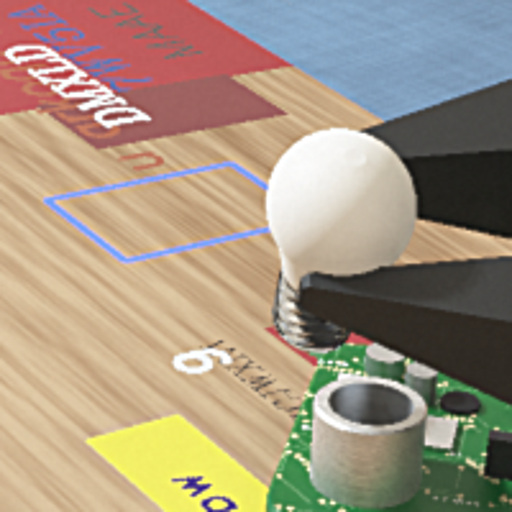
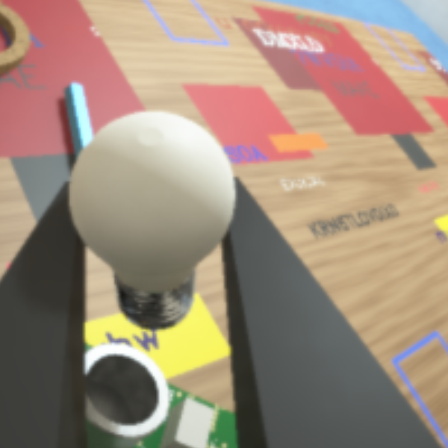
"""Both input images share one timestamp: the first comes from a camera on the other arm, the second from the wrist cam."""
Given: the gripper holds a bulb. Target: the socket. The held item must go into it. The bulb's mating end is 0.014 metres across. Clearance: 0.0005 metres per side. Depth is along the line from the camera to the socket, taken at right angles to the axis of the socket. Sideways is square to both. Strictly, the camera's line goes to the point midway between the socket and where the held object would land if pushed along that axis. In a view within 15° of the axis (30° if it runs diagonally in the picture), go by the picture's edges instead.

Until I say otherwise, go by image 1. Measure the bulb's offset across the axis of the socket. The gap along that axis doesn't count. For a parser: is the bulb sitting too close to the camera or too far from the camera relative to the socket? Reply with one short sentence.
It is too close to the camera.
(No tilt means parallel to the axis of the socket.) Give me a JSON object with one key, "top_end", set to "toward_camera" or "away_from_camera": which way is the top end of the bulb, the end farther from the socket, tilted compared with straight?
{"top_end": "toward_camera"}
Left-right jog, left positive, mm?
-10.9 mm
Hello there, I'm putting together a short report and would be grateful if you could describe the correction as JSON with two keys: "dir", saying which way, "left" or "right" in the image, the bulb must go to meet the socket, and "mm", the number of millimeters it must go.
{"dir": "right", "mm": 10.9}
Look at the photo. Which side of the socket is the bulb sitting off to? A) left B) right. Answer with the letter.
A
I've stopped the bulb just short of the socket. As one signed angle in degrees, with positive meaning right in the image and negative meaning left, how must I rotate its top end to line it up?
-8°
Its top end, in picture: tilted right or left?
right
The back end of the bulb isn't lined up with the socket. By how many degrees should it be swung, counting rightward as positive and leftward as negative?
-8°
